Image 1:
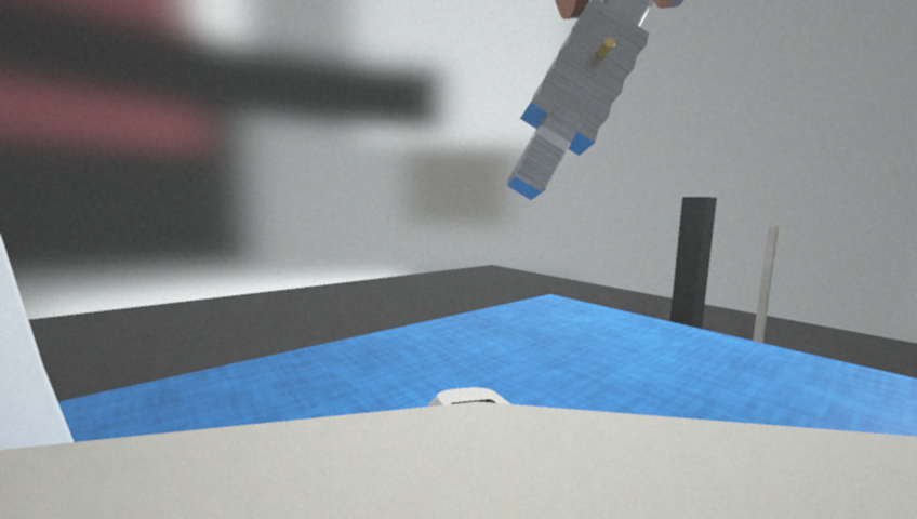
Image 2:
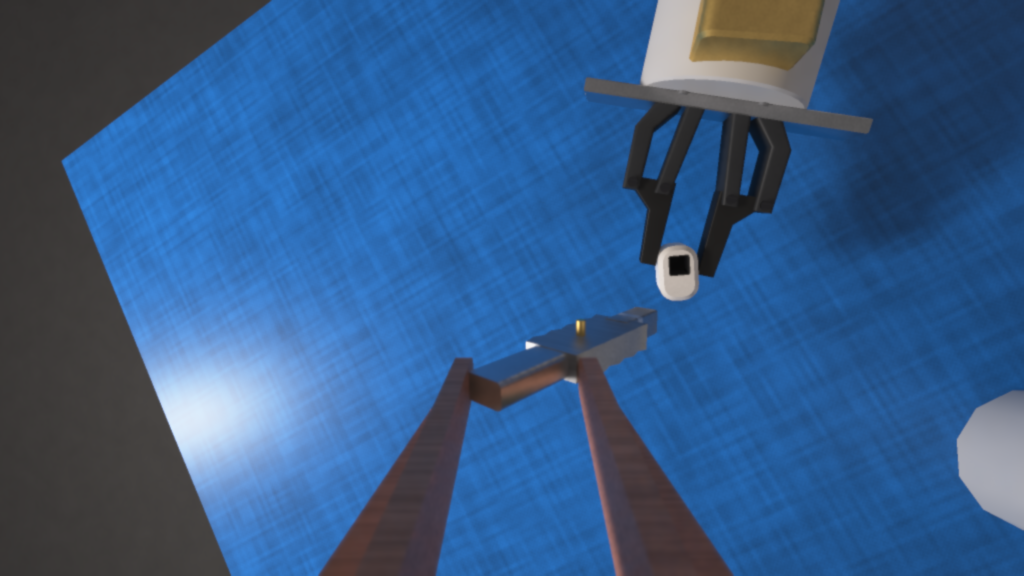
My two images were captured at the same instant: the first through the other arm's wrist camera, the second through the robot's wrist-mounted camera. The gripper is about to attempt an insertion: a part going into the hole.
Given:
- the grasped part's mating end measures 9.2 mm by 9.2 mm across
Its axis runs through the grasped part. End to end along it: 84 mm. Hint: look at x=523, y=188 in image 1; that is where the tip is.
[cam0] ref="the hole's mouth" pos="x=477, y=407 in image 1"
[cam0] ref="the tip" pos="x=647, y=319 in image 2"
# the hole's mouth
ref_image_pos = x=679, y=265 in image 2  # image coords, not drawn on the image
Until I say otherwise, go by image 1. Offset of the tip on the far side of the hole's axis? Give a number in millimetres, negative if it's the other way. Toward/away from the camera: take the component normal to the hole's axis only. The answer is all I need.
+19

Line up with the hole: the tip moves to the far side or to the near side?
Near side

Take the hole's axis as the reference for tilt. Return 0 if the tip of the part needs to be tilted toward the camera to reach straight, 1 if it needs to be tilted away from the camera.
1

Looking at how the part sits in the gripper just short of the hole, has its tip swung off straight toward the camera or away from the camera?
Its tip has swung 11° toward the camera.

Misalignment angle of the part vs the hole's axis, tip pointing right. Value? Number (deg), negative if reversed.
-29

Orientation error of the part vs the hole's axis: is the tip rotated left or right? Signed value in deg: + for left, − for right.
+29

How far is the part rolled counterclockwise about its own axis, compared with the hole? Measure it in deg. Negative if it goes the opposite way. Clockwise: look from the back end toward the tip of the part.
-6

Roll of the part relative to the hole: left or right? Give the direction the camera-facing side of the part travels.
Left

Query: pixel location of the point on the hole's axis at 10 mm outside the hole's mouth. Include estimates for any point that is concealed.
x=476, y=358

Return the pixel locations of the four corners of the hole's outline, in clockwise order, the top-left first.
x=449, y=402, x=491, y=398, x=507, y=412, x=461, y=417

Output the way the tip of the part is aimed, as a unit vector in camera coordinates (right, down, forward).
[-0.49, 0.86, -0.18]

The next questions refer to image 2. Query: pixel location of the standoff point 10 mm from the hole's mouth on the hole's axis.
x=682, y=268

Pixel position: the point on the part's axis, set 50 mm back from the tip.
x=566, y=354

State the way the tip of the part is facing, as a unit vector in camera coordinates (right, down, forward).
[0.67, -0.17, 0.72]

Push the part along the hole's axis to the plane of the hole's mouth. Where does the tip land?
x=641, y=295

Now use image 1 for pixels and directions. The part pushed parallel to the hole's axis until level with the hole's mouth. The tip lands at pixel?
x=530, y=384
